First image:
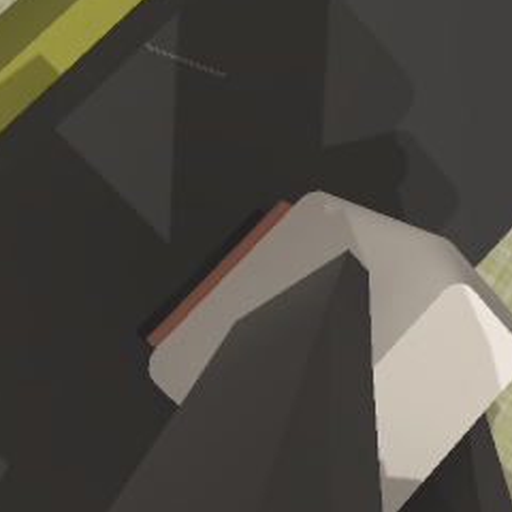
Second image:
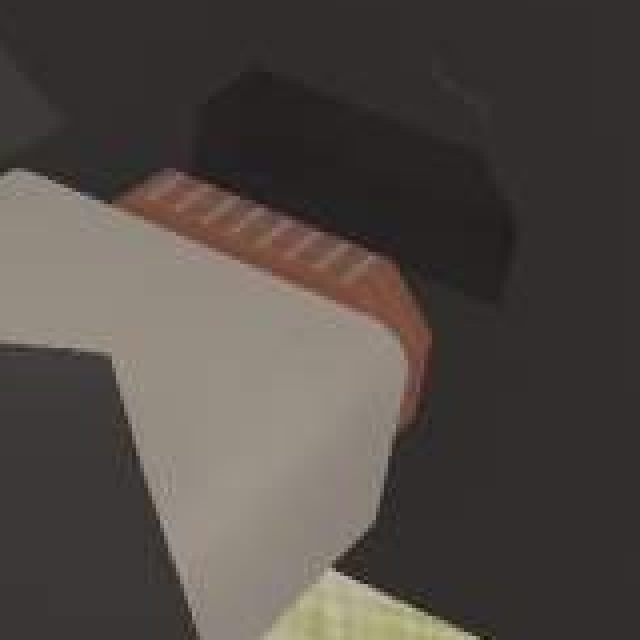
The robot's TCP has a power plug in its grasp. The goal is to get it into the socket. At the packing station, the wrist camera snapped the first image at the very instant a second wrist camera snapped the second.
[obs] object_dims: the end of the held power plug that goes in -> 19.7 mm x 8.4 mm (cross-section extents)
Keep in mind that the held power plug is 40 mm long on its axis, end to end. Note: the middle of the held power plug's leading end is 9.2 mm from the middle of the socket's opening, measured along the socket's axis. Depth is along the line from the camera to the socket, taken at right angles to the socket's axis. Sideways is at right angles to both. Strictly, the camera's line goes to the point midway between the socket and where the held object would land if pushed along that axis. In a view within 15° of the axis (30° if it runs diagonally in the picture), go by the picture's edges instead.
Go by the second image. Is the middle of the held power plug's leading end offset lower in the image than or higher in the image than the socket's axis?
Lower
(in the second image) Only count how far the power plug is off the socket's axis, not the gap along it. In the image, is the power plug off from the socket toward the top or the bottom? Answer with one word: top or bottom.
bottom
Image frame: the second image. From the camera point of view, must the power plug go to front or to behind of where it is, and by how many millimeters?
To front, 2 mm
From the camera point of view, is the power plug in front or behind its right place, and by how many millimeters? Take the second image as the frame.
Behind, 2 mm
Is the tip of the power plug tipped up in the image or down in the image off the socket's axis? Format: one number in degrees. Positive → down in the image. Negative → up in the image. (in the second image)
+1
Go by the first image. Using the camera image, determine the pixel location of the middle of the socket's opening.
(227, 291)
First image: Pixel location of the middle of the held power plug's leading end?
(240, 294)
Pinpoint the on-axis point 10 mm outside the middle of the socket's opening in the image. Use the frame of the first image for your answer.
(257, 312)
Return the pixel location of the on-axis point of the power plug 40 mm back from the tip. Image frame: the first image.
(412, 405)
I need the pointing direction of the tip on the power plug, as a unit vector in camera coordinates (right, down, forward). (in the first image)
[-0.46, -0.12, 0.88]
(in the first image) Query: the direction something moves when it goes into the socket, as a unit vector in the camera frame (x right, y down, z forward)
[-0.44, -0.12, 0.89]
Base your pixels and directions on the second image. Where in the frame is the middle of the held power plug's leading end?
(268, 278)
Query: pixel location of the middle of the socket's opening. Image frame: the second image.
(353, 177)
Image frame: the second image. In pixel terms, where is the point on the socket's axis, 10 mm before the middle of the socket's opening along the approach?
(270, 246)
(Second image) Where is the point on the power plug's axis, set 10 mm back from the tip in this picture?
(175, 354)
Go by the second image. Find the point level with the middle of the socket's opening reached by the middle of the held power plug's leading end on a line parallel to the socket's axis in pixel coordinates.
(344, 213)
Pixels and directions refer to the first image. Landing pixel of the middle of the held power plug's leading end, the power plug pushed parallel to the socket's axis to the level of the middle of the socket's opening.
(213, 276)
